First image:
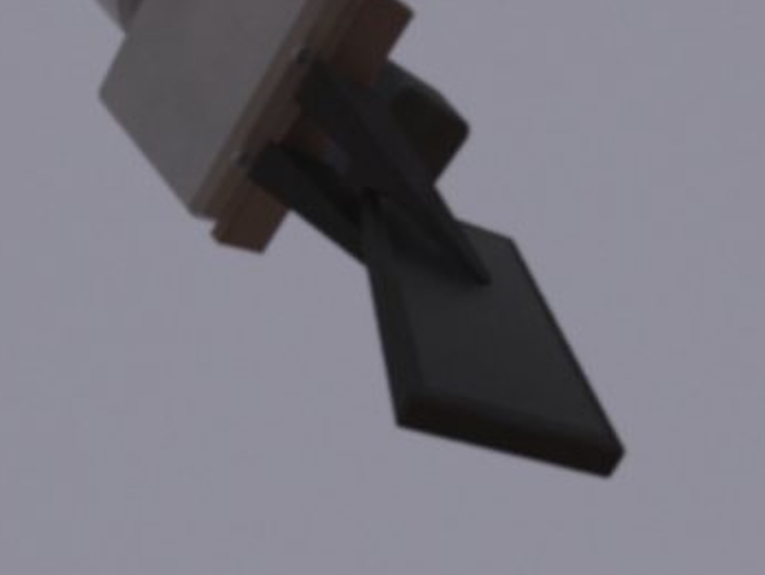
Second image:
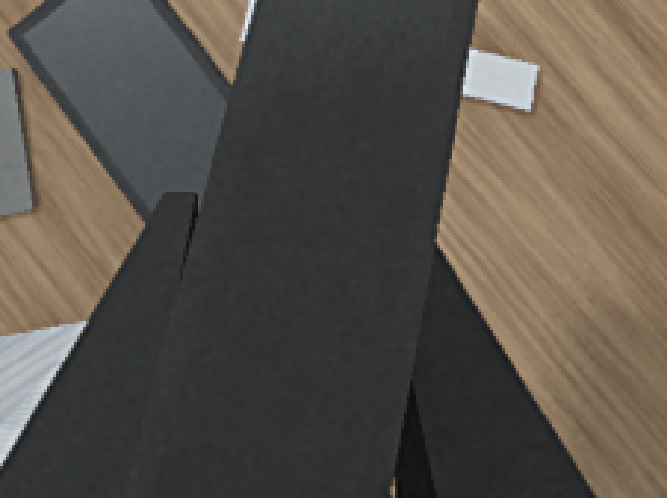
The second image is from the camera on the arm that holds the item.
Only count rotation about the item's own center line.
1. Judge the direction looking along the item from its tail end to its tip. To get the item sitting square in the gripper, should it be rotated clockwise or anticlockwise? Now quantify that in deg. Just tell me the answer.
15° anticlockwise
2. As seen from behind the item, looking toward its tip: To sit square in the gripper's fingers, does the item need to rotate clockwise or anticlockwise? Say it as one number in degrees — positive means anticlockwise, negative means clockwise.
15
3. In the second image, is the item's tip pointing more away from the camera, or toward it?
away
